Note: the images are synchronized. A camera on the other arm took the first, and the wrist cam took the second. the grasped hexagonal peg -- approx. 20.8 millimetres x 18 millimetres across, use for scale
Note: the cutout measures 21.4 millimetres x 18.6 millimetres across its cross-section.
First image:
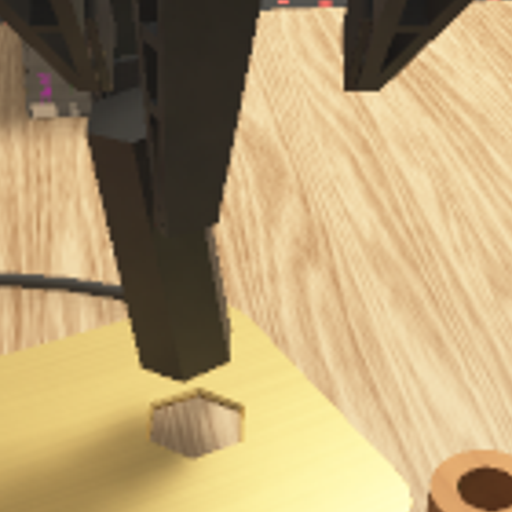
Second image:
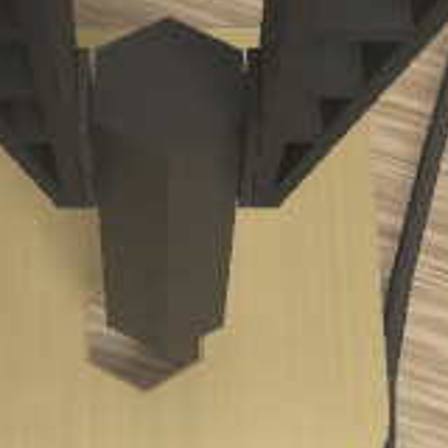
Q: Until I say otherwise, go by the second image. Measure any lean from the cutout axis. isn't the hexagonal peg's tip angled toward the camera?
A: yes
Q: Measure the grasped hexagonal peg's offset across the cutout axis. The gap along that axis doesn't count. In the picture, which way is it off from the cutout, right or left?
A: right
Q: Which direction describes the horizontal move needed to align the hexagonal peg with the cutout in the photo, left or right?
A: Left
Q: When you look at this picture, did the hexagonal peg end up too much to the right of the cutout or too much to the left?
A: right
